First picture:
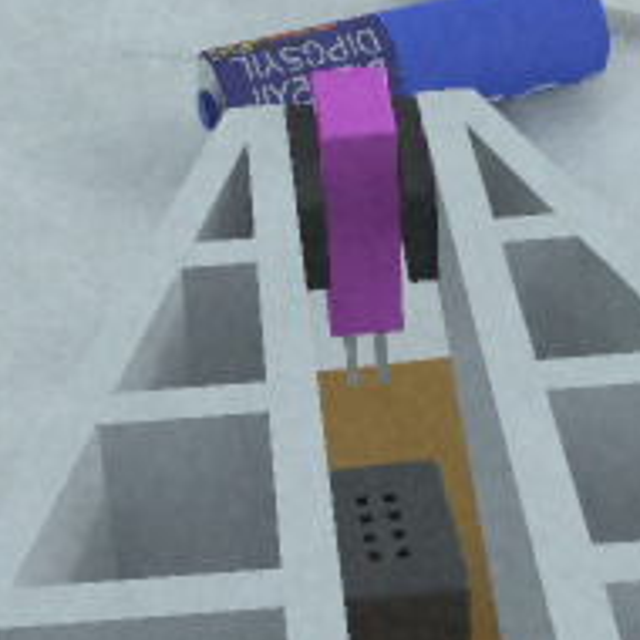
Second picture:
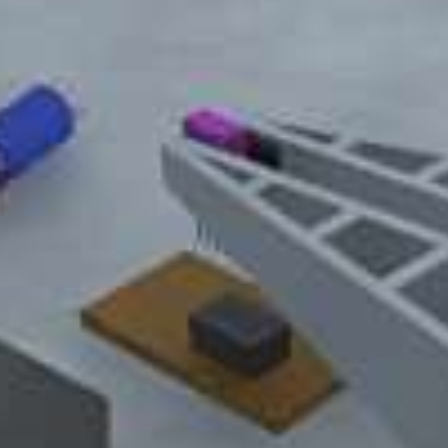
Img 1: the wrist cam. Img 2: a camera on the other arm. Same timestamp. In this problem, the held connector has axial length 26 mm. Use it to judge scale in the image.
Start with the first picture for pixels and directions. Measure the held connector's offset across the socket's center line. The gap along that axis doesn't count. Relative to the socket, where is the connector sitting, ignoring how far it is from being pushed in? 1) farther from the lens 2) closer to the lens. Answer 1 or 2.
1
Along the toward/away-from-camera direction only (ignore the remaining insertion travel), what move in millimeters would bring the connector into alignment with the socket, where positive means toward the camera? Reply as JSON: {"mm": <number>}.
{"mm": 5.5}
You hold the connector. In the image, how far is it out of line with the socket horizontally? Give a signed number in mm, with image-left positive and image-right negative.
+0.8 mm
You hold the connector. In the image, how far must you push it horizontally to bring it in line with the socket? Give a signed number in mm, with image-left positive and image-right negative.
-0.8 mm
